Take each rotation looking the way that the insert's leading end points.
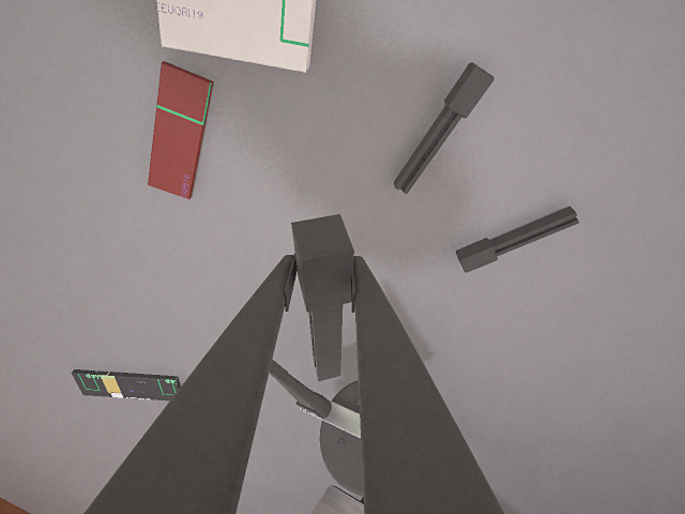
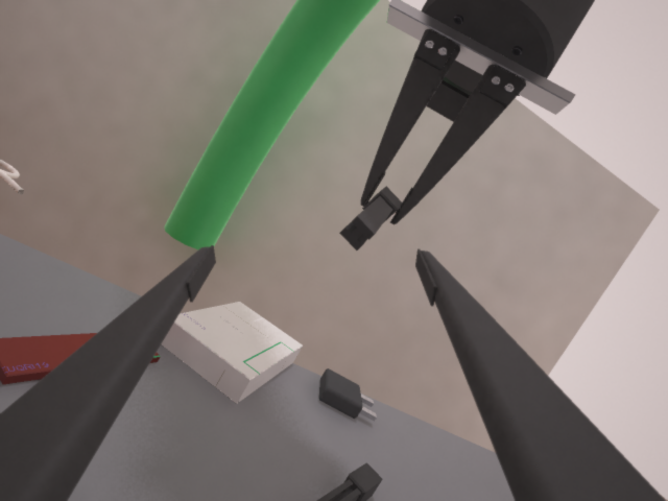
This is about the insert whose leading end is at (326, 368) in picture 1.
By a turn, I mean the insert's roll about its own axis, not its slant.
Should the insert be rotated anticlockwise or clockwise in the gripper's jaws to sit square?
Clockwise

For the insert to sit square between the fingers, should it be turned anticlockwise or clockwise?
Clockwise
